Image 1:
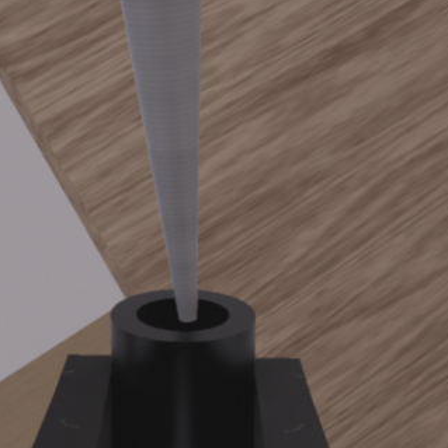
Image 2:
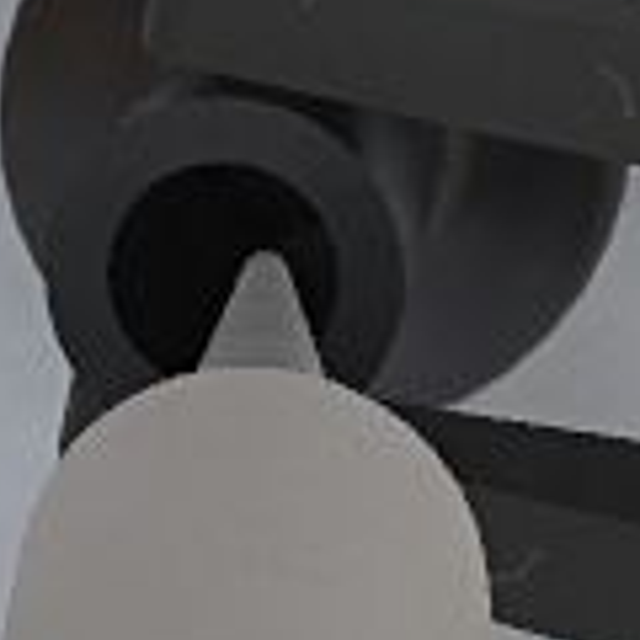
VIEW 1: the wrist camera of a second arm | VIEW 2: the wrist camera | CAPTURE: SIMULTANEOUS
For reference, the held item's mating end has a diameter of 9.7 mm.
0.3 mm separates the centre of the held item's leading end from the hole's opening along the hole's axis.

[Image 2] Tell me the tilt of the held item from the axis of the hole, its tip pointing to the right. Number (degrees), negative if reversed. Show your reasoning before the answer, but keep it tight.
Tip at [265, 273]
30 mm back along its center line: [257, 467]
If it were straight, that would be at [203, 394]
The difference has a component of 53.2 px to the right
At about 26.08 px/mm, that's 53.2 / 26.08 = 2.0 mm
Its back end leans asin(2.0 / 30) = 4° that way, so its tip points to the left
Answer: -4
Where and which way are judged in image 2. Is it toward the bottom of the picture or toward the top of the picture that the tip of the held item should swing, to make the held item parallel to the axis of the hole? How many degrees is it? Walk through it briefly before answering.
Tip at [265, 273]
30 mm back along its center line: [257, 467]
If it were straight, that would be at [203, 394]
The difference has a component of 72.3 px toward the bottom of the picture
At about 25.83 px/mm, that's 72.3 / 25.83 = 2.8 mm
Its back end leans asin(2.8 / 30) = 5° that way, so its tip points toward the top of the picture
Answer: 5° down
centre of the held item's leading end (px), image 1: [188, 317]
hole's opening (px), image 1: [182, 313]
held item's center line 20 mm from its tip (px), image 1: [173, 146]
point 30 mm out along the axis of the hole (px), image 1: [183, 48]
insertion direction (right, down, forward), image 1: [0.01, 0.98, 0.20]
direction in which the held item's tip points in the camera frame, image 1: [0.09, 0.96, 0.28]
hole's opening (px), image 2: [222, 276]
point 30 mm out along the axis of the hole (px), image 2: [153, 397]
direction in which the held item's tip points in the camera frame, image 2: [0.09, -0.16, 0.98]
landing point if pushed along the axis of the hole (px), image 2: [266, 272]
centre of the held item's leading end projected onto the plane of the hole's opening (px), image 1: [188, 320]
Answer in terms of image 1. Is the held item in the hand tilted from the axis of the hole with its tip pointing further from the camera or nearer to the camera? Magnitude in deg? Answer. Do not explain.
5° further
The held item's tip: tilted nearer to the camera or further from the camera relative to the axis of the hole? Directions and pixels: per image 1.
further
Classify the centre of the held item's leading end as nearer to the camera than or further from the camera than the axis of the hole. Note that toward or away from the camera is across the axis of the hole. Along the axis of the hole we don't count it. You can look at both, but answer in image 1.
nearer
